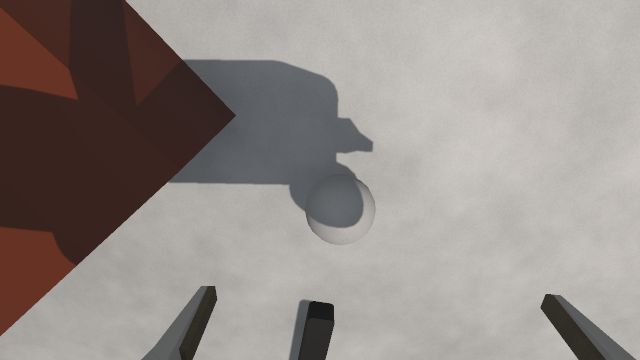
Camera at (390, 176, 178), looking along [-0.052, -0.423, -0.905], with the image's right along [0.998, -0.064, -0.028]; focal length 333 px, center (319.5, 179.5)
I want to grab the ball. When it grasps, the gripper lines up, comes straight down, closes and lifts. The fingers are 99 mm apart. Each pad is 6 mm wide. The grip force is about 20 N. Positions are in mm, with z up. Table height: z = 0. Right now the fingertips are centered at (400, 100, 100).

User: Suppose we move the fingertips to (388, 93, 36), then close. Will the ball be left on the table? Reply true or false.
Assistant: true

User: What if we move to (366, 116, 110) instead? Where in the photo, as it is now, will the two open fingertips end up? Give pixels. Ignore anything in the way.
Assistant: (66, 275) and (440, 284)

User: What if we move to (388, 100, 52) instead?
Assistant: (222, 213) and (448, 217)

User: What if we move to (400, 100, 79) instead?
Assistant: (234, 249) and (507, 255)

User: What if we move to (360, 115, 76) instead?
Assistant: (119, 214) and (395, 220)

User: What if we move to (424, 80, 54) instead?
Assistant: (307, 249) and (527, 254)

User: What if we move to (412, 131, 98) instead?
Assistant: (237, 198) and (605, 205)
